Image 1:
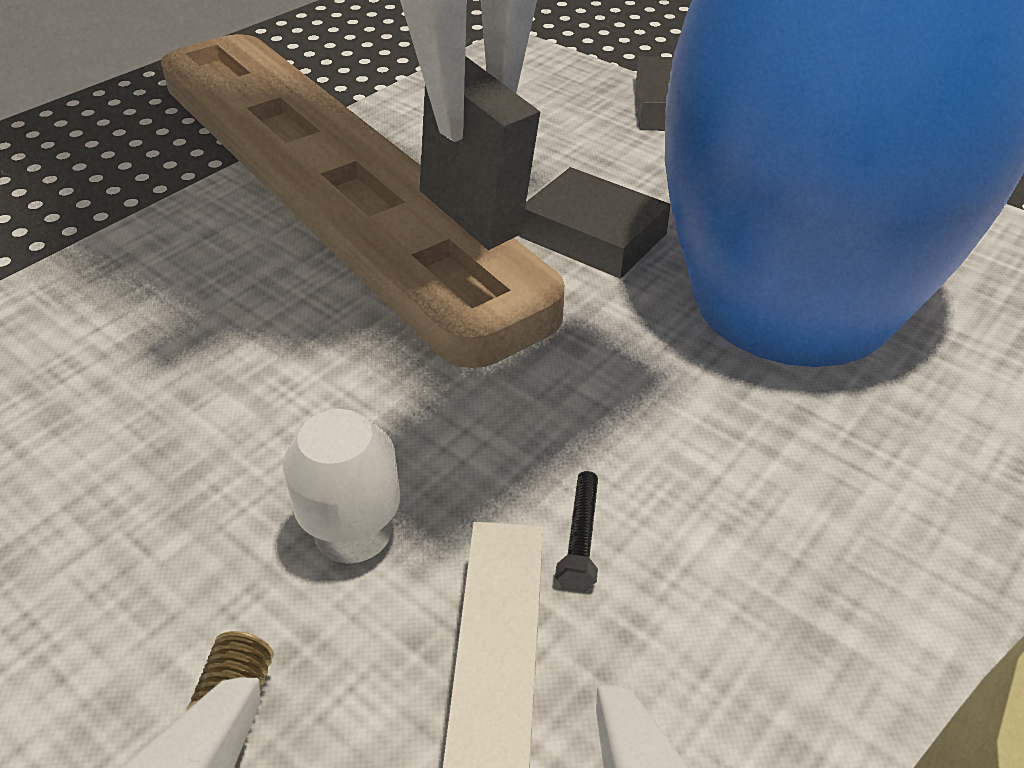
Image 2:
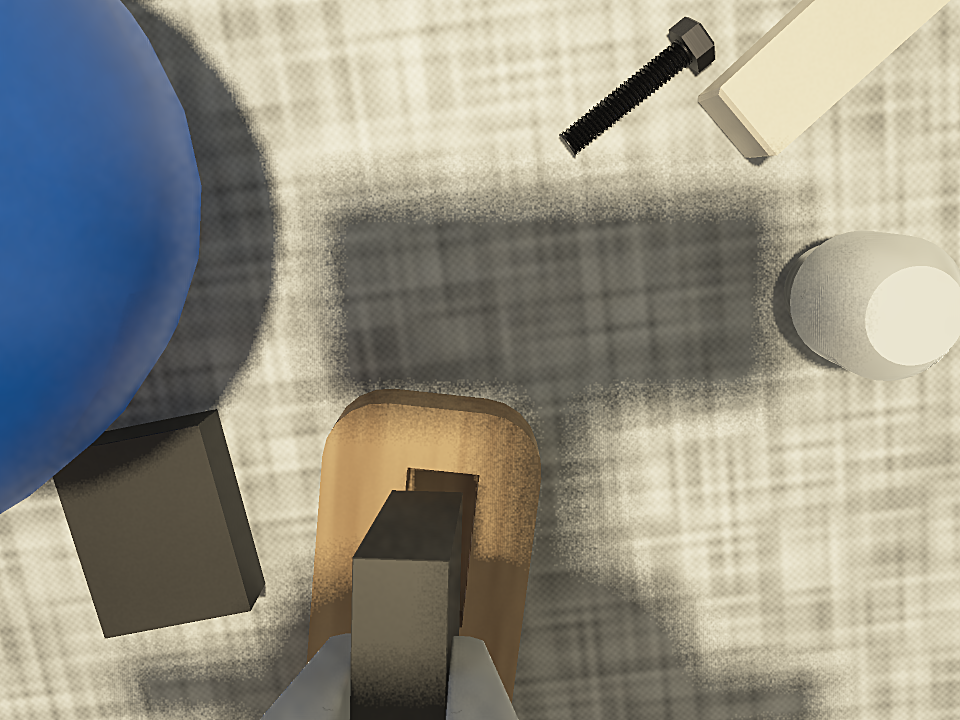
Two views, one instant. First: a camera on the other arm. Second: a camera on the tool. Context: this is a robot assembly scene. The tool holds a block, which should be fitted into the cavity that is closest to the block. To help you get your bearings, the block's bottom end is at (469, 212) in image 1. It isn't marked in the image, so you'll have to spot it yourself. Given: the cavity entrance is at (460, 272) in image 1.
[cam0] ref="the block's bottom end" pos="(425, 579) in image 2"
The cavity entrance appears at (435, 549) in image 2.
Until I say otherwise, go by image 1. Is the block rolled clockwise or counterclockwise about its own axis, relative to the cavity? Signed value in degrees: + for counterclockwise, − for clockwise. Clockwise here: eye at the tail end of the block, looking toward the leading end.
5
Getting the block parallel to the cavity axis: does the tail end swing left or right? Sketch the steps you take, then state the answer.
Leading end at (469, 212)
30 mm back along its center line: (479, 114)
If it were straight, that would be at (465, 107)
The difference has a component of 13.4 px right
At about 4.15 px/mm, that's 13.4 / 4.15 = 3.2 mm
Its tail end leans asin(3.2 / 30) = 6° that way, so its leading end points left
So: Left
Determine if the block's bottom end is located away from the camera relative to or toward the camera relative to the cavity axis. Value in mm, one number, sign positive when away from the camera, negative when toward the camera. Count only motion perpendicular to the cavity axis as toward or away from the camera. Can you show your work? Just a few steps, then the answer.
Image 1: leading end at (469, 212), cavity at (460, 272)
Image 2: leading end at (425, 579), cavity at (435, 549)
Let g be the gap along the axis, d the offset away from image 1's camera, and s the offset to the right in image 1
s ≈ 3.3 mm
In image 1 it looks 15.5 mm out along the axis: 0.8 g + 0.6 d = 15.5
In image 2 it looks -1.0 mm across the axis (right is positive): -0.53 d - 0.85 s = -1.0
Solving: g = 21.9 mm, d = -3.4 mm
So: -3.4
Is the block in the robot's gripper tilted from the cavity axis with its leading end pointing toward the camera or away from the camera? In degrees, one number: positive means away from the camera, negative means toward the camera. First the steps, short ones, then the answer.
If it were straight, the block would be seen about 56° from end-on
It's seen about 51° from end-on
Its tail end leans 56 - 51 = 5° toward the camera, so its leading end points away from the camera
So: 5
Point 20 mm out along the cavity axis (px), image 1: (457, 212)
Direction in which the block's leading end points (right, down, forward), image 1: [-0.11, 0.65, 0.75]
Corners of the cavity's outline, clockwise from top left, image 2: (407, 467), (479, 474), (461, 627), (392, 620)
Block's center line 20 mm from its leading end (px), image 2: (412, 625)
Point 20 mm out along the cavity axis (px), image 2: (428, 600)
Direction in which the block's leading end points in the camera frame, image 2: [0.02, -0.06, 1.00]
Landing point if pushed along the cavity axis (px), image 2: (433, 525)
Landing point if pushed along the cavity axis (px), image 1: (471, 279)
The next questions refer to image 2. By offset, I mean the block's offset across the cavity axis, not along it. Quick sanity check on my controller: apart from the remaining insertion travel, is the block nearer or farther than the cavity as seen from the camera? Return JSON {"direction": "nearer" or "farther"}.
{"direction": "nearer"}
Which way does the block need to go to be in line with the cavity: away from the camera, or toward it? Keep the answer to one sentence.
It needs to go away from the camera.
